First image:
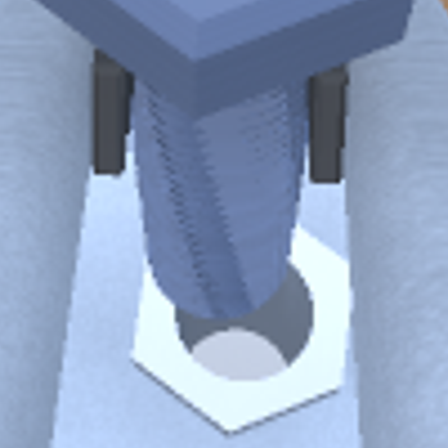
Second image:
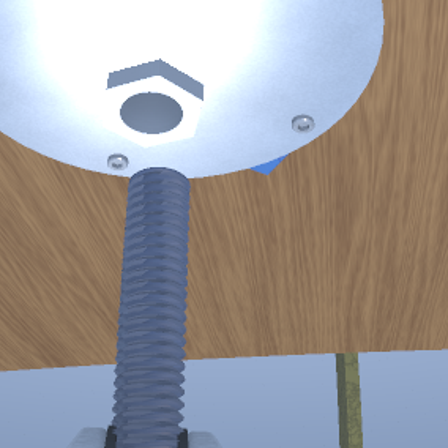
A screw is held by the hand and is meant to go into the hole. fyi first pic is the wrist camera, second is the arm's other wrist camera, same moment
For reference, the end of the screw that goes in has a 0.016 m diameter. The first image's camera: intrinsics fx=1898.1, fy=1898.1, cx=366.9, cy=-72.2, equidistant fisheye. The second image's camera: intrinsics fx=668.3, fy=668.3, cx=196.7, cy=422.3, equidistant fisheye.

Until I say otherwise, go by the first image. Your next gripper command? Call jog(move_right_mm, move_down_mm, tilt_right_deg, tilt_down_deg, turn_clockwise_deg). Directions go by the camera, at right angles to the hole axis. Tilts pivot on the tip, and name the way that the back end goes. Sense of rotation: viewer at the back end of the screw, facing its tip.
jog(3.4, 2.8, 0, 3, 0)
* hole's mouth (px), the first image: (244, 313)
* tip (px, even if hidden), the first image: (218, 252)
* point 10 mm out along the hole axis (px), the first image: (246, 298)
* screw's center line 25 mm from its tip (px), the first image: (219, 188)
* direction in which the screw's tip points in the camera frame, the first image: [-0.08, 0.41, 0.91]
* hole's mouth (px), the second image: (151, 113)
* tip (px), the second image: (159, 183)
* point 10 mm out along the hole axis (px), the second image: (148, 141)
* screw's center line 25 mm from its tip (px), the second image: (154, 270)
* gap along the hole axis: 21.7 mm
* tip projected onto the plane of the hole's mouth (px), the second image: (163, 121)
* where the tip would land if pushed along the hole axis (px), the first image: (216, 289)
